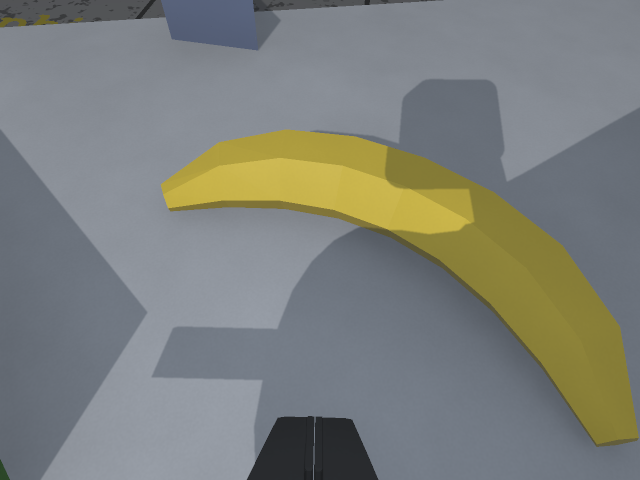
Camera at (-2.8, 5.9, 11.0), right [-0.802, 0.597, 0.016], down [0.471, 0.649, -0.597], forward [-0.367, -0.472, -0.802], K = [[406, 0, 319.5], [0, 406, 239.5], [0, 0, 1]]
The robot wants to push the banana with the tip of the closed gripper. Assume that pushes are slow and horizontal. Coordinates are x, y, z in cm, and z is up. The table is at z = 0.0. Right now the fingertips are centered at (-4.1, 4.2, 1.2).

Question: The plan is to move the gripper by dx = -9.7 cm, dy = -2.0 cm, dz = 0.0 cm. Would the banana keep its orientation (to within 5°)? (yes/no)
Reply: no
